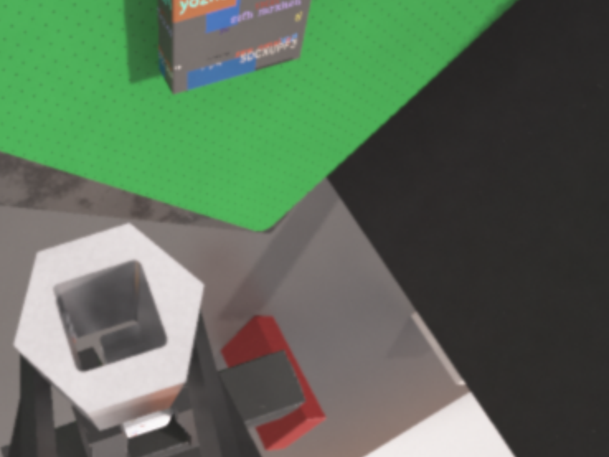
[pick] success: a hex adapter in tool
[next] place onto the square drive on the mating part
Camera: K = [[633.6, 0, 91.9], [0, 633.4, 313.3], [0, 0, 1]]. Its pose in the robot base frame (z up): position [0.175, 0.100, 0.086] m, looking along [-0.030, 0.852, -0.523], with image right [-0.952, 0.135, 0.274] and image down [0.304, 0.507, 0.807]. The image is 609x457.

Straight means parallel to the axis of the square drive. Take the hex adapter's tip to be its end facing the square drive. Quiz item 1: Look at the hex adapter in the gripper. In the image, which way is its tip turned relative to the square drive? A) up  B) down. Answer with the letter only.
A

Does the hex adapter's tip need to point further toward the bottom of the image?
Yes

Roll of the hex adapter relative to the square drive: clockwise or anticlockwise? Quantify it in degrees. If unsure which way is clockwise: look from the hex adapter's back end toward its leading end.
1° clockwise

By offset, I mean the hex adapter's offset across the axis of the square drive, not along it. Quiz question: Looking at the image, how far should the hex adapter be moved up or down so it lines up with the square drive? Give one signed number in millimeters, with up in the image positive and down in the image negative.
+1.4 mm

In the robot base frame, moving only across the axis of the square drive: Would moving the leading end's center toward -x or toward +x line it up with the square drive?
-x

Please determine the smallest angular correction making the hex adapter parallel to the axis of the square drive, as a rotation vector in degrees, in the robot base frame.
[2, 0, -1]

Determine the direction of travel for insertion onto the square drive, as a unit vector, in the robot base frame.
[0.00, 0.96, -0.26]

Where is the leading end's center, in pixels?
(115, 360)

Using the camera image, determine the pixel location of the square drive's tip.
(139, 355)

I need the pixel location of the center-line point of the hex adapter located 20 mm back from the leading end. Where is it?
(112, 339)

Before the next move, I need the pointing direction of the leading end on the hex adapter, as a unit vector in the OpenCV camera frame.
[0.06, 0.24, 0.97]

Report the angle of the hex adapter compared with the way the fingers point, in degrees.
70

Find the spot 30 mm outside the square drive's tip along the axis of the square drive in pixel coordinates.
(141, 314)

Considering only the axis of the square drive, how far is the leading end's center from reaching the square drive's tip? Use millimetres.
Unclear from nearly end-on: probably 0 to 13 mm. A look from the side would settle it.

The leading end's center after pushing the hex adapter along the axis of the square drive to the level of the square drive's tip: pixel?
(115, 362)
